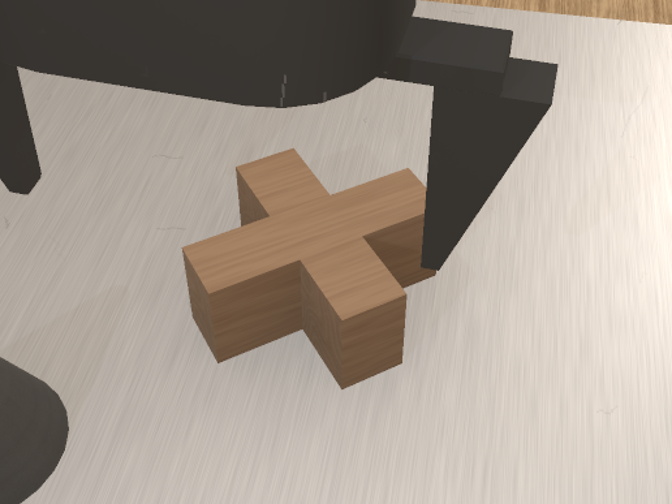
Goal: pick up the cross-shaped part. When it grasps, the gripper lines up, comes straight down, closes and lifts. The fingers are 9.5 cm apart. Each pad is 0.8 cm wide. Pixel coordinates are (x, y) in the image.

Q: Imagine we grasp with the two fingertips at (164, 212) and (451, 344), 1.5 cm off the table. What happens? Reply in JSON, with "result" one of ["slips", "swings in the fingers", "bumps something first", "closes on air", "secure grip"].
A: {"result": "secure grip"}
